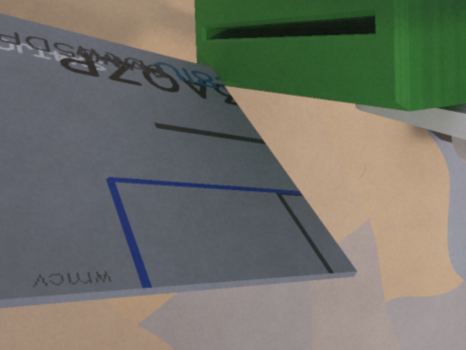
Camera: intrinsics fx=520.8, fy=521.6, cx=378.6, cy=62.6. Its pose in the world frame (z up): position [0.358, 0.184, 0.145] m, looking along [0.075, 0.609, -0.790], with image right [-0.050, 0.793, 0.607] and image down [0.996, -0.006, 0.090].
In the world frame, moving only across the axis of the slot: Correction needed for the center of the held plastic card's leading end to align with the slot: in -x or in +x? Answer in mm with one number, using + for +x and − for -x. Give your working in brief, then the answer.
Move down in the image ≈ -19.4 mm, along [0.98, 0.04, 0.17]
Move away from the camera ≈ -1.5 mm, along [0.17, -0.03, -0.99]
x: -19.4 × 0.98 + -1.5 × 0.17 = -19.3 mm
=> -19.3

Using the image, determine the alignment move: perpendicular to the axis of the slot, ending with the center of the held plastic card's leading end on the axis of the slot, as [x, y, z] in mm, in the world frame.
[-19.4, -0.8, -1.8]

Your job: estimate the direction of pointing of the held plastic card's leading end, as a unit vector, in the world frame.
[0.25, 0.96, -0.15]

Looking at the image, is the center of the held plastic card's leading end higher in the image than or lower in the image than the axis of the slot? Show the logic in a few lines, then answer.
Leading end at (268, 149), slot at (266, 30)
Gap along the axis ≈ 0.6 mm
Pushed straight in, it lands at (271, 149)
Its miss has a component of 118.7 px down in the image
Scale that way ≈ 6.12 px/mm
Offset = 118.7 / 6.12 = 19.4 mm
=> Lower

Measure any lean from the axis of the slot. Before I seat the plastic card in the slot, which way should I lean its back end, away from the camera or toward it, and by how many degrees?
Away from the camera, by 10 degrees.

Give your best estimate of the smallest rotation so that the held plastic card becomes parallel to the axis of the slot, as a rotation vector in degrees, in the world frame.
[7, 1, 17]

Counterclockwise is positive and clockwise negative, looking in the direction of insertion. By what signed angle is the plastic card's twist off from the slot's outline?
-28°
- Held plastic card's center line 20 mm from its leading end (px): (149, 133)
